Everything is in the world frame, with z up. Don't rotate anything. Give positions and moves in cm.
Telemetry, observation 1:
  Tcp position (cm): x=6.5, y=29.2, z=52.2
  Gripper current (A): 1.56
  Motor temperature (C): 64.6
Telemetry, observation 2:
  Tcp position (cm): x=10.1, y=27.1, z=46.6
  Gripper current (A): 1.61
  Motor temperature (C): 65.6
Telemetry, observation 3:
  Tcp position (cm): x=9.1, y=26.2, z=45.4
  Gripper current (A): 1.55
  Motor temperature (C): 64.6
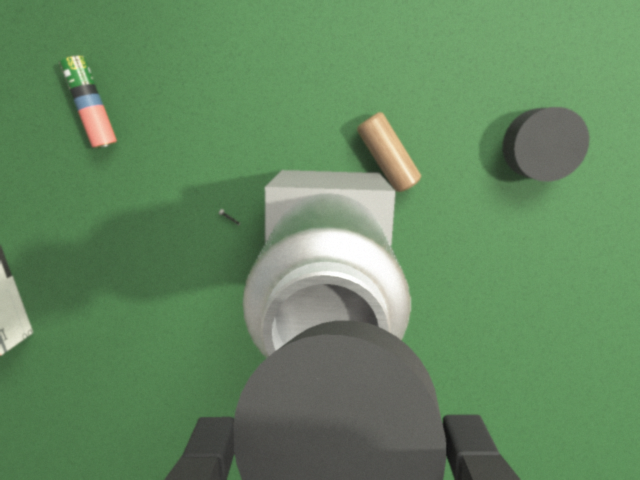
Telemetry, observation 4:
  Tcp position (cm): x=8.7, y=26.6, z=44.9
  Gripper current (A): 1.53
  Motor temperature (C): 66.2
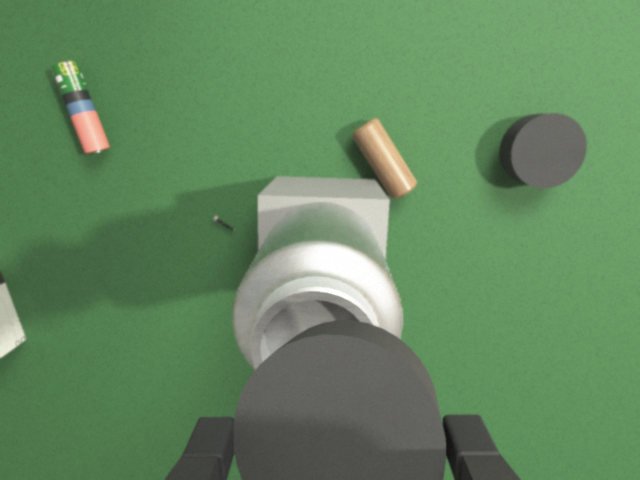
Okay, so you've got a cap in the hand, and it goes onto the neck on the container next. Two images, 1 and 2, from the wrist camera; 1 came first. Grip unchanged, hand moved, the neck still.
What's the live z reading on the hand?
44.9
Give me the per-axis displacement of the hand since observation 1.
x=2.2, y=-2.6, z=-7.3
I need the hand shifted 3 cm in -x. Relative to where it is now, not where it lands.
x=-3.0, y=0.0, z=0.0
